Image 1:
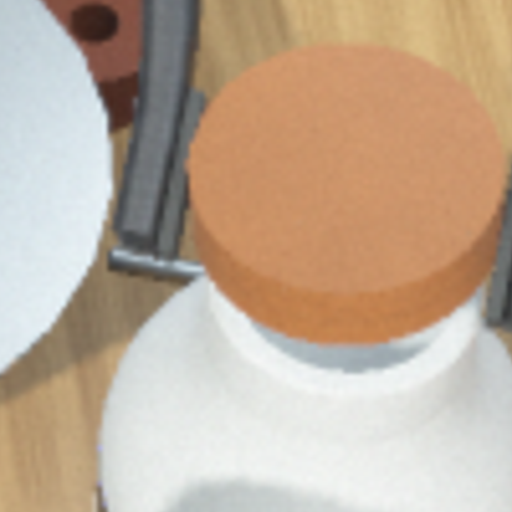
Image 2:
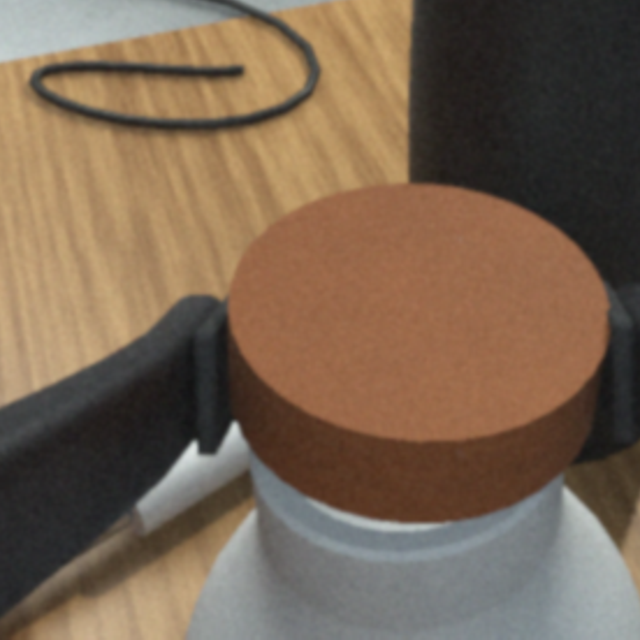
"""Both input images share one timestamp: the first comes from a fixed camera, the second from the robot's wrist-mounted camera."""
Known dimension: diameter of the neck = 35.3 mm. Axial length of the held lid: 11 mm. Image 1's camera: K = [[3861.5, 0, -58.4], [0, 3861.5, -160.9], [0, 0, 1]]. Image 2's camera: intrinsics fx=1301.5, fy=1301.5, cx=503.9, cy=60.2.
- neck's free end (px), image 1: x=345, y=276
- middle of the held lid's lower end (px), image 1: x=346, y=219
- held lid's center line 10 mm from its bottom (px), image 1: x=345, y=171
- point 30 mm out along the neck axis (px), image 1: x=366, y=134
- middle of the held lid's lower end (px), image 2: x=414, y=377
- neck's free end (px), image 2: x=407, y=424
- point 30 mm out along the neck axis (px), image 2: x=398, y=209
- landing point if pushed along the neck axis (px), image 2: x=417, y=438
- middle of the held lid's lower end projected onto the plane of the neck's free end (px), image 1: x=340, y=261
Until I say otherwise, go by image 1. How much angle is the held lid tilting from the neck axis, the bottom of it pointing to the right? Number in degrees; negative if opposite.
6
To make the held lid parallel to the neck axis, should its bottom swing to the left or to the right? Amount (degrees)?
6 degrees left
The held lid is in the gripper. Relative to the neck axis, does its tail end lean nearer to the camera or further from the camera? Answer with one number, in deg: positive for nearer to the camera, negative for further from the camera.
0
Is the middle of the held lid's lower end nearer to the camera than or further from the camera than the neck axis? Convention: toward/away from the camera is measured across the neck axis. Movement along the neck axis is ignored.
further
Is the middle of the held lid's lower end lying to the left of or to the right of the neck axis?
left
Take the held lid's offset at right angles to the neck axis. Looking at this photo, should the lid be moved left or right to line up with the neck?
It should be moved right.
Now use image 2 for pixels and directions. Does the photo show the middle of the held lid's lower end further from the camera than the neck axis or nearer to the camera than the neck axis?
nearer
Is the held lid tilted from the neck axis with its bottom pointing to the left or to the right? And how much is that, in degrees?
6 degrees left
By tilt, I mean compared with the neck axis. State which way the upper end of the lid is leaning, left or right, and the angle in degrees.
Right, 6 degrees
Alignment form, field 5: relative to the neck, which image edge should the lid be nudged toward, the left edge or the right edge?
Left edge
